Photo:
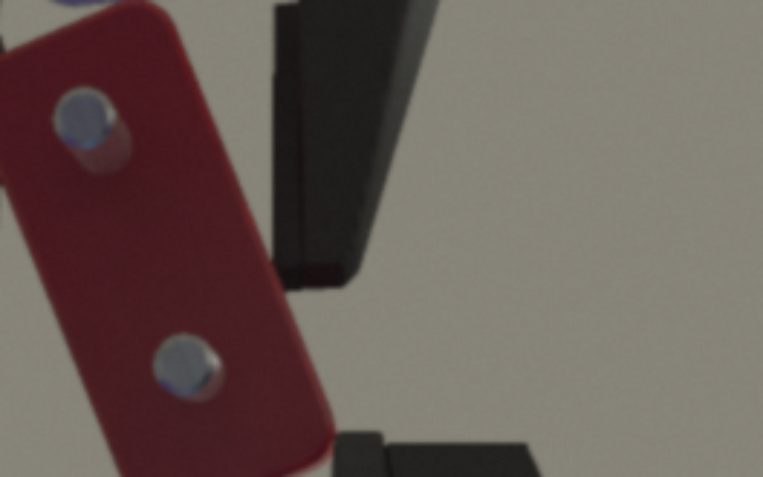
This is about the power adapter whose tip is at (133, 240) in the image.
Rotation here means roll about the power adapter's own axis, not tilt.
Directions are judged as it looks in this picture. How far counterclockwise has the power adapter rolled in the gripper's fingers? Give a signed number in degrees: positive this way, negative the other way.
18

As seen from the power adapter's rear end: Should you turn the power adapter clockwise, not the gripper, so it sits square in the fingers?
No
